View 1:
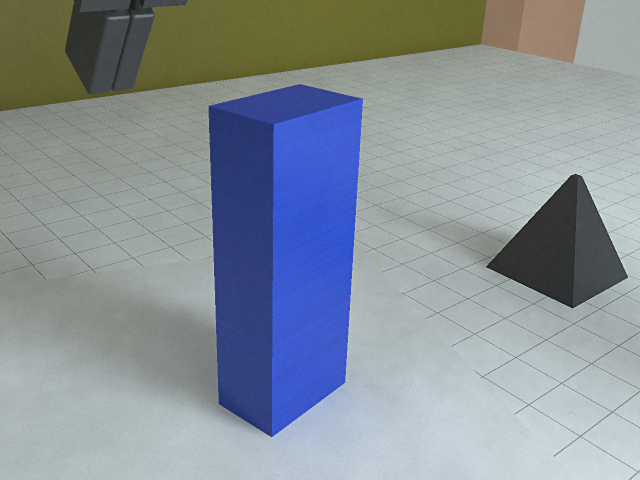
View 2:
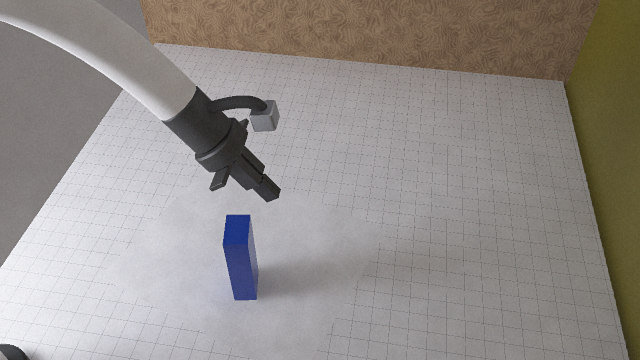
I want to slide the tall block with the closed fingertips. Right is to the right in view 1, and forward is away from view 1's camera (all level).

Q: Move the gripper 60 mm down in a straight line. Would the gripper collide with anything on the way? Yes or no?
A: No
